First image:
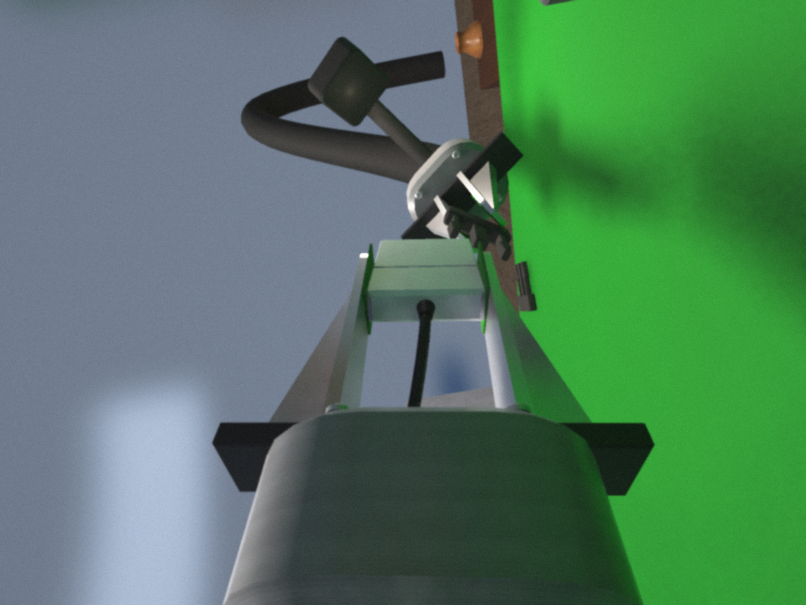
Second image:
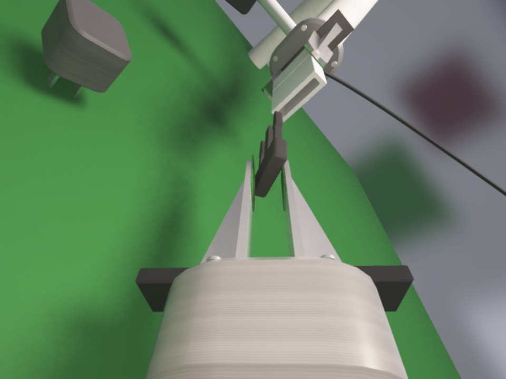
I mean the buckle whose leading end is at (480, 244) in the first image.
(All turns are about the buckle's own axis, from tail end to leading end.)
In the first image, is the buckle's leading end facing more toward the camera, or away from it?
Toward
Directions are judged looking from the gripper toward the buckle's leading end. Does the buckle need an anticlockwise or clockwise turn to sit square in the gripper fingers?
Anticlockwise
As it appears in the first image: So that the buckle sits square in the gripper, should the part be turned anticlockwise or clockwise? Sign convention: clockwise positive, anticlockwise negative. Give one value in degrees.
22
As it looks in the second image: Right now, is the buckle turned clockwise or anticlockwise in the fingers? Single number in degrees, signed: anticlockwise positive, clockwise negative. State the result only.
-22
